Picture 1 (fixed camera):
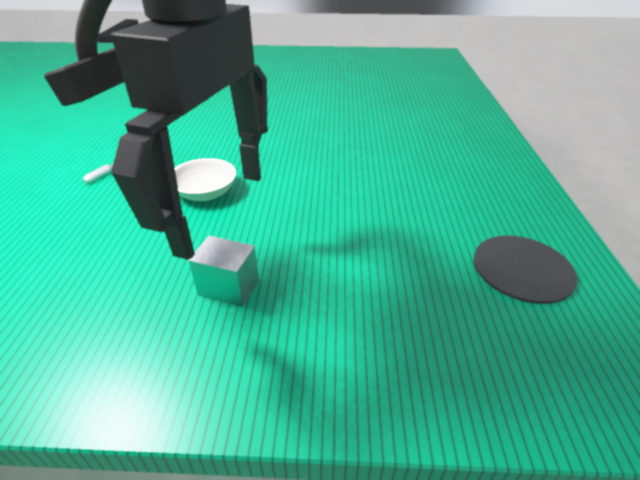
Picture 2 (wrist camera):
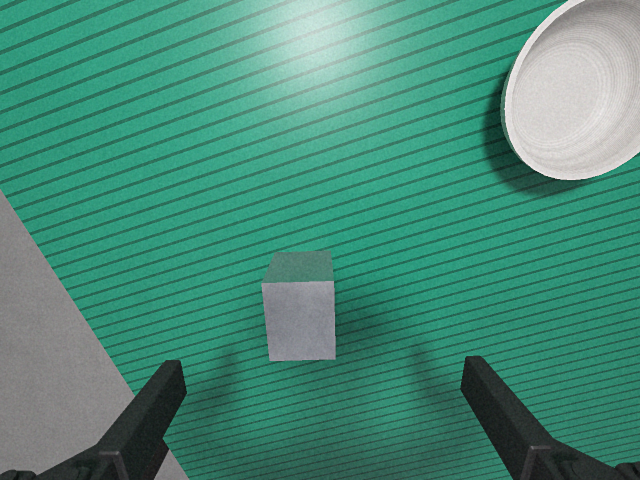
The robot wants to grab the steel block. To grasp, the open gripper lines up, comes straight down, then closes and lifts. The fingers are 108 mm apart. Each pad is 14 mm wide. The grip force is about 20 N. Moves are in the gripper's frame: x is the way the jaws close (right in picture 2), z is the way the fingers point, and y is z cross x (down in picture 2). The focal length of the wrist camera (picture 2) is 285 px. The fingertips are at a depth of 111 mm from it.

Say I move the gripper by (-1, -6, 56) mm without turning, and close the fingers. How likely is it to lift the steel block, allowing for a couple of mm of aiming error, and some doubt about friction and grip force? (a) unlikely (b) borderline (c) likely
c

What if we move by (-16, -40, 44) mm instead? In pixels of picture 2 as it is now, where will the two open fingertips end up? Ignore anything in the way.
(178, 243) and (397, 240)

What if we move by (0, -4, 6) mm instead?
(189, 357) and (456, 354)

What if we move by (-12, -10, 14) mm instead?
(167, 332) and (422, 329)
